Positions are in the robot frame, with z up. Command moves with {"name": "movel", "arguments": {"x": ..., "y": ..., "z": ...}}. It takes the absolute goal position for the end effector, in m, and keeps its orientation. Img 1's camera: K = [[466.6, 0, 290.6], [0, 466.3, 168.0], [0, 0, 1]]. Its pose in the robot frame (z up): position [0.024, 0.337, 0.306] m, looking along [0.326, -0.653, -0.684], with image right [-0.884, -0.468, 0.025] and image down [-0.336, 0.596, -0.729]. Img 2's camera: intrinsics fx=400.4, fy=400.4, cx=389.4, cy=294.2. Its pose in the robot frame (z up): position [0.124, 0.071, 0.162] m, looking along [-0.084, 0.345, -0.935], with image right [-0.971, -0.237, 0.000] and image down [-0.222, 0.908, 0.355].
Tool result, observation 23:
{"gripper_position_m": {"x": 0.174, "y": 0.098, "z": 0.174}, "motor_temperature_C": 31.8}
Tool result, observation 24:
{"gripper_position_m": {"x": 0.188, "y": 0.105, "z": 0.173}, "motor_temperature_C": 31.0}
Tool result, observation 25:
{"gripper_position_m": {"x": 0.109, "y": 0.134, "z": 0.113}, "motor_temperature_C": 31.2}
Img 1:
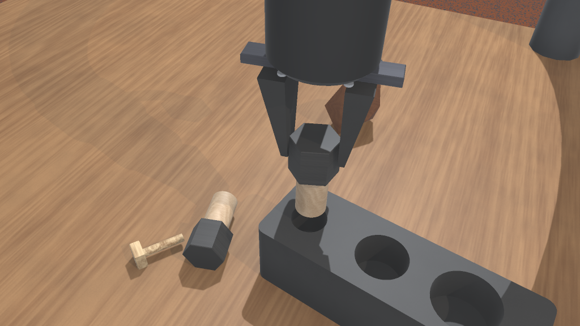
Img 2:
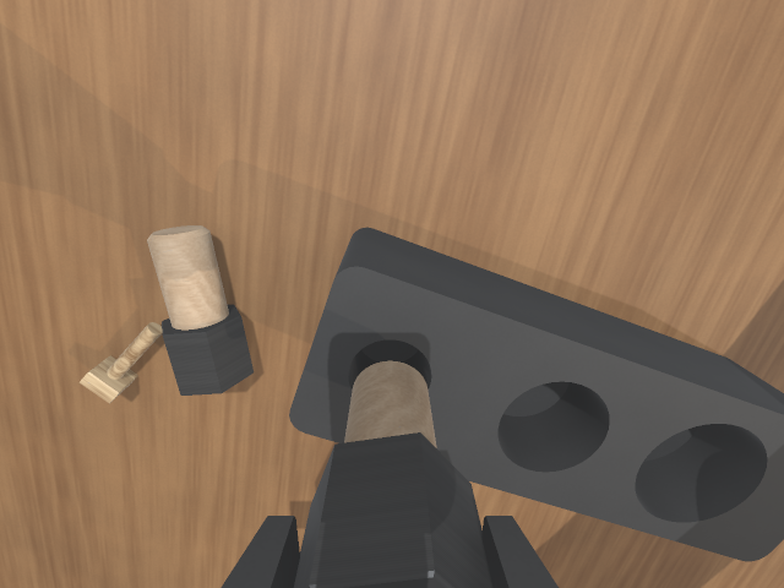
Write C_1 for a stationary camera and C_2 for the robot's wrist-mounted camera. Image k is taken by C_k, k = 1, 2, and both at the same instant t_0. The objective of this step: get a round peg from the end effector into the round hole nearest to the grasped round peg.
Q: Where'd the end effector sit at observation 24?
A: {"x": 0.188, "y": 0.105, "z": 0.173}
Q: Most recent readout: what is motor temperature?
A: 31.2 C
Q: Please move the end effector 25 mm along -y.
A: {"name": "movel", "arguments": {"x": 0.109, "y": 0.109, "z": 0.113}}
